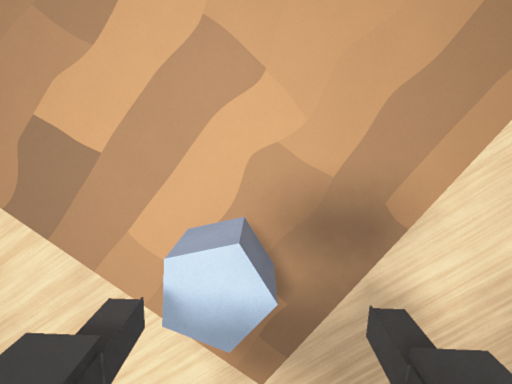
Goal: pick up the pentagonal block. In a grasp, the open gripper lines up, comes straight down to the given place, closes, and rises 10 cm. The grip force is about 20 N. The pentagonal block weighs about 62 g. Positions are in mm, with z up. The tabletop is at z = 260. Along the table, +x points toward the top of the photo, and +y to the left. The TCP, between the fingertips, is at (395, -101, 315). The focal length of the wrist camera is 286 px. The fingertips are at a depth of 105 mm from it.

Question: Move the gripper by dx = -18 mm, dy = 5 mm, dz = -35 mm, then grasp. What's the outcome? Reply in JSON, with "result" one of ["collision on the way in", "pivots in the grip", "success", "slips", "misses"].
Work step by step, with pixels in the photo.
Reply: Open fingertips: (166, 301) and (329, 307)
Their height above the table: 21 mm
Way in: clear.
The fingers overlap it by 19 mm from their tips.
Width at the pads: 40 mm
Once gripped, the pads press on it about 20° from head-on.
Weight: about 62 g
Center of mass: (220, 276), 15 mm horizontally from the middle of where it's gripped
The pads can hold that.
Answer: {"result": "success"}
